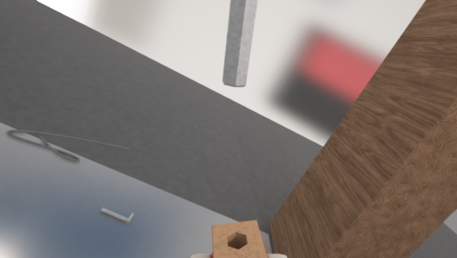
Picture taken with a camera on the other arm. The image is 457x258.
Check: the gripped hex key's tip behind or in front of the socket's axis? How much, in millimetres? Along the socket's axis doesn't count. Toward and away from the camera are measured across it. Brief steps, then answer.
Leading end at [233, 84], socket at [237, 240]
Gap along the axis ≈ 47.0 mm
Pushed straight in, it lands at [238, 233]
Its miss has a component of 7.1 px away from the viewer
Scale that way ≈ 2.49 px/mm
Offset = 7.1 / 2.49 = 2.9 mm
So: 2.9 mm behind
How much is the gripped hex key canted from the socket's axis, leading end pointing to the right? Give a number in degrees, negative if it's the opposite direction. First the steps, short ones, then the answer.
Leading end at [233, 84]
10 mm back along its center line: [238, 40]
If it were straight, that would be at [232, 40]
The difference has a component of 6.8 px to the right
At about 4.47 px/mm, that's 6.8 / 4.47 = 1.5 mm
Its back end leans asin(1.5 / 10) = 9° that way, so its leading end points to the left
So: -9
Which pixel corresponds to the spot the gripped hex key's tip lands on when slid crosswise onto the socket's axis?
[231, 87]
